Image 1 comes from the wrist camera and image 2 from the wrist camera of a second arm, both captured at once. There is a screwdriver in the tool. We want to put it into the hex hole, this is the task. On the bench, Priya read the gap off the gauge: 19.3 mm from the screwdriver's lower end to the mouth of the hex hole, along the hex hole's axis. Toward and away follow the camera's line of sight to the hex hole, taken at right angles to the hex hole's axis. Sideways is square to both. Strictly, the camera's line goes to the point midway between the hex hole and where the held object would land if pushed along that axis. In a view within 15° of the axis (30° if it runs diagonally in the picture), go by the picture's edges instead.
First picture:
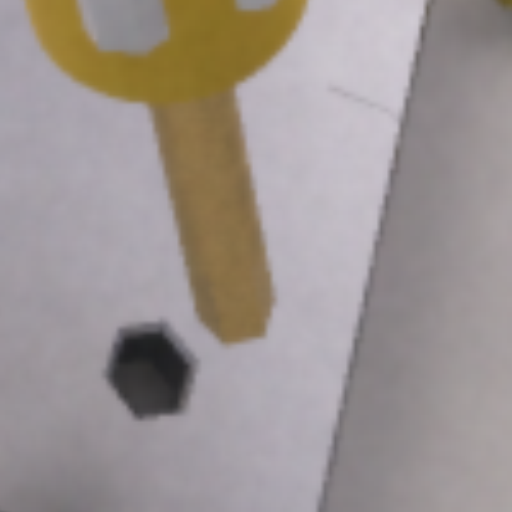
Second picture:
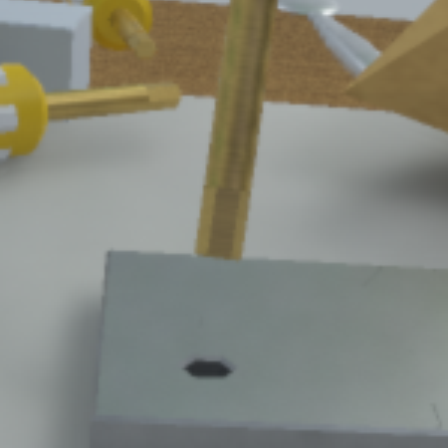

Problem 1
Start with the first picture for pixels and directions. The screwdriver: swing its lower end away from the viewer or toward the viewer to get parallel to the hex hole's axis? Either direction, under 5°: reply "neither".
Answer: neither
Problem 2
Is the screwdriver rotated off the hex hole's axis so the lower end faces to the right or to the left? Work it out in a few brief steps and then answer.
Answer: Lower end at [236, 310]
30 mm back along its center line: [190, 90]
If it were straight, that would be at [317, 160]
The difference has a component of 146.1 px to the left
At about 13.77 px/mm, that's 146.1 / 13.77 = 10.6 mm
Its upper end leans asin(10.6 / 30) = 21° that way, so its lower end points to the right
=> right
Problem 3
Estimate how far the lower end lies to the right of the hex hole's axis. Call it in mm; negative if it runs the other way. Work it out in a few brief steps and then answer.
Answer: Lower end at [236, 310], hex hole at [151, 368]
Gap along the axis ≈ 19.3 mm
Pushed straight in, it lands at [194, 389]
Its miss has a component of 48.0 px to the right
Scale that way ≈ 11.45 px/mm
Offset = 48.0 / 11.45 = 4.2 mm
=> 4.2
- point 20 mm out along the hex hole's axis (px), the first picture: [191, 286]
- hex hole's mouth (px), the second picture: [208, 366]
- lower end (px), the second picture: [217, 258]
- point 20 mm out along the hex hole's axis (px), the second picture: [218, 243]
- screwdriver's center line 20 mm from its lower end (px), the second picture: [237, 120]
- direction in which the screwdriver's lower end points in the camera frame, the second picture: [-0.14, 0.99, 0.02]
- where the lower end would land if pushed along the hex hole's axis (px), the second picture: [208, 378]
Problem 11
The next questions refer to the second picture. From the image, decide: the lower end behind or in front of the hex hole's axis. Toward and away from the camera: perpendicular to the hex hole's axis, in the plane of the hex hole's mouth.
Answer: in front
